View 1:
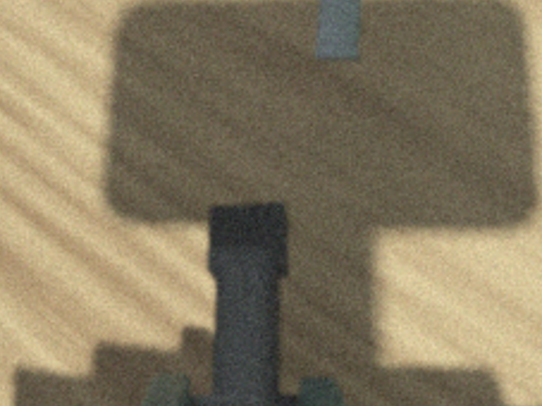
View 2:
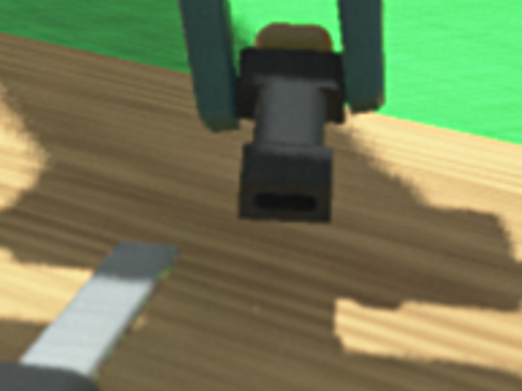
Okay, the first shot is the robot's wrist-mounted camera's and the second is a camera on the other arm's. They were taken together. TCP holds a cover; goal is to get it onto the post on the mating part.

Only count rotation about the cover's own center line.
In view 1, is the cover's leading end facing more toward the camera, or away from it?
Away
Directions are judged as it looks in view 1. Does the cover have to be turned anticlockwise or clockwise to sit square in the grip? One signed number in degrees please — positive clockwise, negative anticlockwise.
11
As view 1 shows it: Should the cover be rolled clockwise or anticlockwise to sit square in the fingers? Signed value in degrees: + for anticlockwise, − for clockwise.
-11
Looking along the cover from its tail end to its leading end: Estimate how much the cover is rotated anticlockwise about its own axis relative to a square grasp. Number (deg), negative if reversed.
11
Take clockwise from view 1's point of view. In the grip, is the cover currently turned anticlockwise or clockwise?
Anticlockwise
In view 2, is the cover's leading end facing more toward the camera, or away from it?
Toward
